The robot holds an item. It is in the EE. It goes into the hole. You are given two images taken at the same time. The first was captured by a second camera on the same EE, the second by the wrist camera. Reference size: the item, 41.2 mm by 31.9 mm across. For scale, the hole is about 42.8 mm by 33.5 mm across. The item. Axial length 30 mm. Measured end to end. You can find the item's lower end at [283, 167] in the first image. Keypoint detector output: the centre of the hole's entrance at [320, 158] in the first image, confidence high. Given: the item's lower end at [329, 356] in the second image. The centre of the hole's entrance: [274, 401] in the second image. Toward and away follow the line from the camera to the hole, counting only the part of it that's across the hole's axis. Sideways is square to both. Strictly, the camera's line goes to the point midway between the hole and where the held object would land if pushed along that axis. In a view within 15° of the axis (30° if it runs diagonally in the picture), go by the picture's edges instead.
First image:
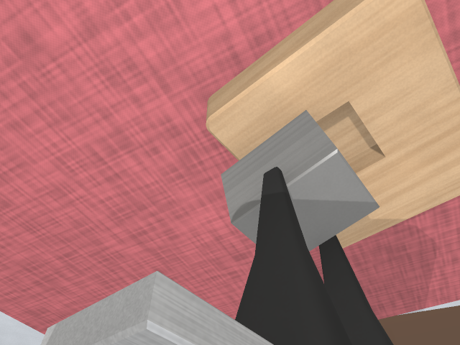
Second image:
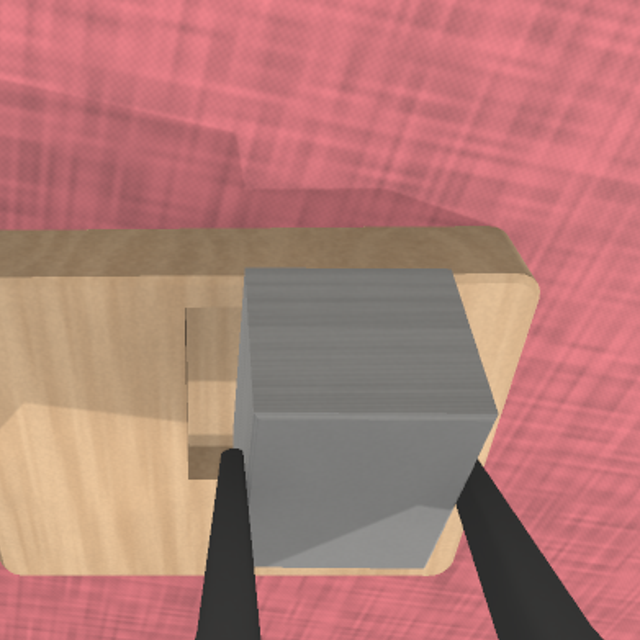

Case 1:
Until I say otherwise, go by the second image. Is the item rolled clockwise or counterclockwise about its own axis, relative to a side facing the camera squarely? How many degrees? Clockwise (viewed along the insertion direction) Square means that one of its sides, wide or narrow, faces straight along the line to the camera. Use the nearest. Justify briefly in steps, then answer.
Across its leading end, its midline runs from [241, 356] to [416, 357]
Square to the camera, that would run from [243, 370] to [418, 343]
So it's rolled about 14° clockwise
So: Clockwise, 14 degrees
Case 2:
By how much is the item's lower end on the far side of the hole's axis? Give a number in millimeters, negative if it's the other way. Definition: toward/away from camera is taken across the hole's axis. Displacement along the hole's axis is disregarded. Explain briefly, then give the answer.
The second image: leading end at [329, 356], hole at [274, 401]
The first image: leading end at [283, 167], hole at [320, 158]
Let g be the gap along the axis, d the offset away from the second image's camera, and s the offset to the right in the second image
s ≈ 10.9 mm
In the second image it looks -6.7 mm out along the axis: 0.66 g + 0.75 d - 0.04 s = -6.7
In the first image it looks -1.6 mm out along the axis: 0.65 g - 0.33 d - 0.69 s = -1.6
Solving: g = 3.4 mm, d = -11.3 mm
So: -11.3
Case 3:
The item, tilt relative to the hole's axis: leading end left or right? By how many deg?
Right, 2 degrees
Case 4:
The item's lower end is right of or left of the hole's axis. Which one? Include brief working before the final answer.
Leading end at [329, 356], hole at [274, 401]
Gap along the axis ≈ 3.3 mm
Pushed straight in, it lands at [326, 345]
Its miss has a component of 59.9 px right
Scale that way ≈ 5.49 px/mm
Offset = 59.9 / 5.49 = 10.9 mm
So: Right
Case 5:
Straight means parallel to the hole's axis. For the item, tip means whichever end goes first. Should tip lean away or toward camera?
away
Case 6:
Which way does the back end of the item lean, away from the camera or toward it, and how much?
Away from the camera, 9 degrees.
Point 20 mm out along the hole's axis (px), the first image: [332, 191]
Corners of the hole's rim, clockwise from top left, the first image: [254, 160], [348, 101], [385, 157], [297, 204]
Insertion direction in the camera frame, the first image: [-0.02, -0.64, 0.77]
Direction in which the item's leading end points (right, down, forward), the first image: [-0.14, -0.55, 0.82]
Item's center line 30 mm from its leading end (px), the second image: [351, 501]
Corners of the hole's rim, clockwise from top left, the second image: [184, 307], [379, 306], [350, 479], [188, 479]
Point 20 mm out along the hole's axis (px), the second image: [283, 477]
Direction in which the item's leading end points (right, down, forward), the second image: [0.01, -0.76, 0.65]
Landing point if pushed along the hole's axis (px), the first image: [282, 162]
